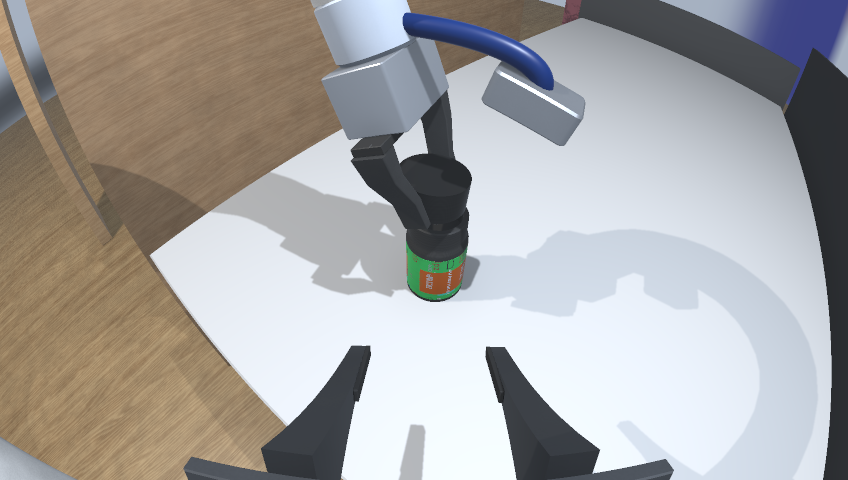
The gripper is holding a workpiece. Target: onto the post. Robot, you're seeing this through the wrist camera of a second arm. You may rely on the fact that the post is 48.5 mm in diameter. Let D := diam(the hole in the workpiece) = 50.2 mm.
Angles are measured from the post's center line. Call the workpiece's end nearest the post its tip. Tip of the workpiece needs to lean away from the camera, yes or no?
Yes

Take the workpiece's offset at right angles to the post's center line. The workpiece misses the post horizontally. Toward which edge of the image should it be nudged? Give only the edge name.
right

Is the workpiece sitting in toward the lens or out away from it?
in

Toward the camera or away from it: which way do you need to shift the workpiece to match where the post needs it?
Away

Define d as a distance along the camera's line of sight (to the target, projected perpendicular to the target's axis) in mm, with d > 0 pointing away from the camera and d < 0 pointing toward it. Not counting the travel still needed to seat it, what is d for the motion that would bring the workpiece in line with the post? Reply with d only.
9.0

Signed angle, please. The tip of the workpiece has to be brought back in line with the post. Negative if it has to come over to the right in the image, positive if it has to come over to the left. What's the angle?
-5°

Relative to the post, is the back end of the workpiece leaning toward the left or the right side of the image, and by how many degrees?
Toward the right side, 5 degrees
